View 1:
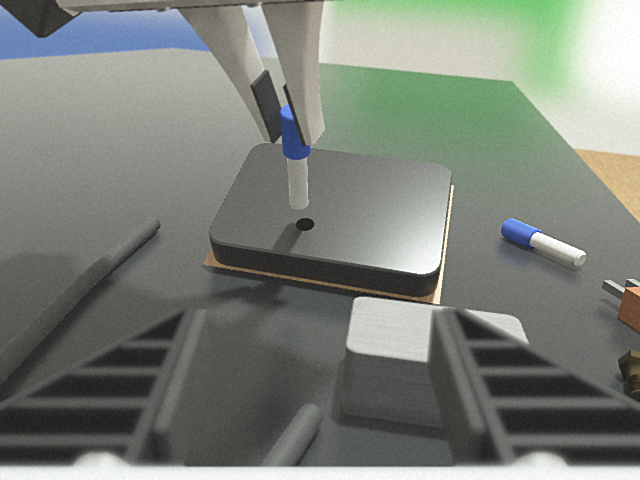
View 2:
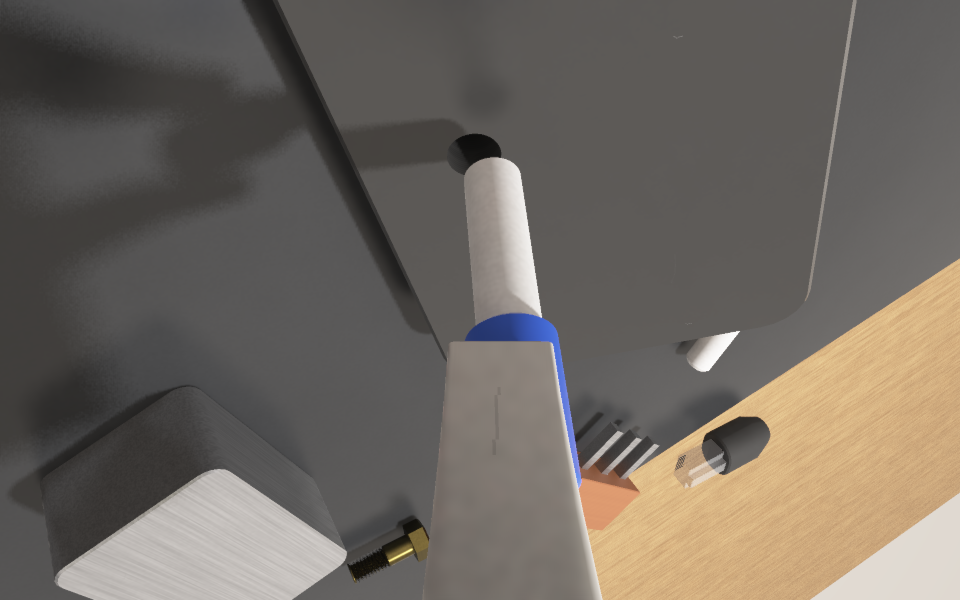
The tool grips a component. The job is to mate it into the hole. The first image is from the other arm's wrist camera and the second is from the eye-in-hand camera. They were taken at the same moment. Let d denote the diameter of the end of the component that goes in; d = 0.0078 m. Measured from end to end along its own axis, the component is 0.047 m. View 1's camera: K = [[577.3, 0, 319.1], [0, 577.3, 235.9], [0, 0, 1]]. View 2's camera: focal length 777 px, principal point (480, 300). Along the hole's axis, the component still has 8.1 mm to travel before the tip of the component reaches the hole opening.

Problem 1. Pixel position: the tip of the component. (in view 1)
(299, 205)
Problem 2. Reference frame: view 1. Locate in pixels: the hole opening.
(305, 224)
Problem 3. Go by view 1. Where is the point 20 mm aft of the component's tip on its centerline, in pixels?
(297, 168)
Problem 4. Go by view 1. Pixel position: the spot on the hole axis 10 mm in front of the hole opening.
(304, 207)
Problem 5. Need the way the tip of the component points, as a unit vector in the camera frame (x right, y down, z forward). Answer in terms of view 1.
[0.01, 0.70, 0.72]
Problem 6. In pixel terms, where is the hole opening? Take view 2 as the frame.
(474, 155)
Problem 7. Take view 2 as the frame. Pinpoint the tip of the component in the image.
(491, 173)
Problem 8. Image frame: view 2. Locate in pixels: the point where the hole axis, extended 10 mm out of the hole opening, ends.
(478, 202)
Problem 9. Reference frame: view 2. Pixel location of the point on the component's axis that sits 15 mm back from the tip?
(501, 255)
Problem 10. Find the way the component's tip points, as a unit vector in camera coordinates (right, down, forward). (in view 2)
[-0.07, -0.78, 0.62]
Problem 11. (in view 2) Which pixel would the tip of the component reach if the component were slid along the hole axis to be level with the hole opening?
(487, 136)
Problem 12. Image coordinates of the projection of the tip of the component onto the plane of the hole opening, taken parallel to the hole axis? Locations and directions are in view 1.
(300, 219)
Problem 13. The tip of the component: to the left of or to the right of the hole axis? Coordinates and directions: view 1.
left
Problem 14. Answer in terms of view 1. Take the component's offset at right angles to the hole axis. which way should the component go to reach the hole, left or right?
right
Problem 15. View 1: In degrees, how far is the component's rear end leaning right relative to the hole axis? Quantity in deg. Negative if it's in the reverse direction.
1
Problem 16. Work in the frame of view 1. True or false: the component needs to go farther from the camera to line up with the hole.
False
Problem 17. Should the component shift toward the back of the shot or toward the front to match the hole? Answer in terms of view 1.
Toward the front
